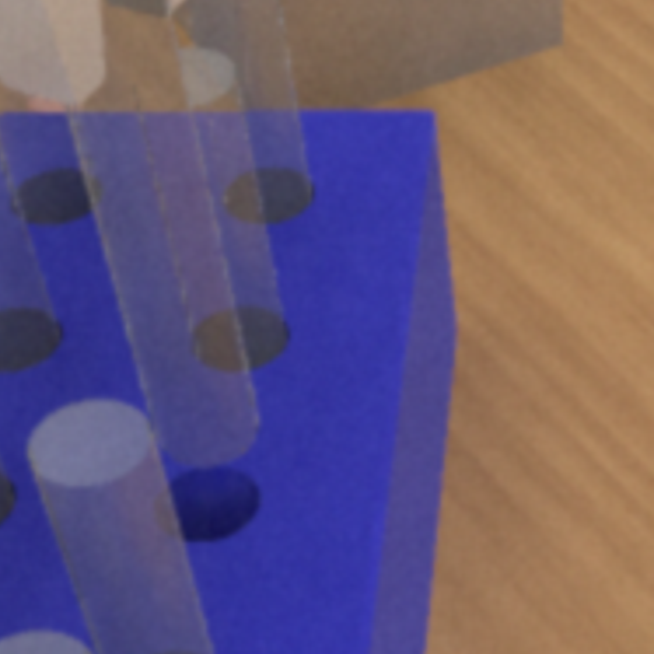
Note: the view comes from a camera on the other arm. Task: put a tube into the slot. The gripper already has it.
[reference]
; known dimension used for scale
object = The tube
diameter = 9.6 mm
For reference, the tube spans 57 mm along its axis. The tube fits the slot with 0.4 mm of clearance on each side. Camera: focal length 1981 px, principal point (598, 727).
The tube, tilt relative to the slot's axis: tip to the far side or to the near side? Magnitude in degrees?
Near side, 1 degree

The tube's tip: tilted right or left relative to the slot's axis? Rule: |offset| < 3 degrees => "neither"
neither

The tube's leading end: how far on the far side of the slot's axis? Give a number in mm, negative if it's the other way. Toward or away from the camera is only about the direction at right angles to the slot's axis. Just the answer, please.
-1.6

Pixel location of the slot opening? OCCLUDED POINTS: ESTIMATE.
(207, 503)

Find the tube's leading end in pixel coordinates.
(209, 434)

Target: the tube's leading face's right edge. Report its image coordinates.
(254, 424)

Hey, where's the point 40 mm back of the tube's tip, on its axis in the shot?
(116, 54)

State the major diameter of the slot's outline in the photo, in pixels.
108 px

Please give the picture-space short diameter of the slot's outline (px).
75 px

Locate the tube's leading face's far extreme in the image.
(201, 404)

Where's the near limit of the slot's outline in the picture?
(216, 540)

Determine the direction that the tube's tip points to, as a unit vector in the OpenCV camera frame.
[0.03, 0.62, 0.78]

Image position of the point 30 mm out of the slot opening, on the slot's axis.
(144, 257)

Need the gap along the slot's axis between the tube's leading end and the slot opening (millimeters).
10.2 mm

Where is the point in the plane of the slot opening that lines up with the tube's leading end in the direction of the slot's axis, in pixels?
(228, 510)

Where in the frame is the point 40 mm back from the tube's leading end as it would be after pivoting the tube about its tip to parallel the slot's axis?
(117, 57)

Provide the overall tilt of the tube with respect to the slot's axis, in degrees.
1 degree
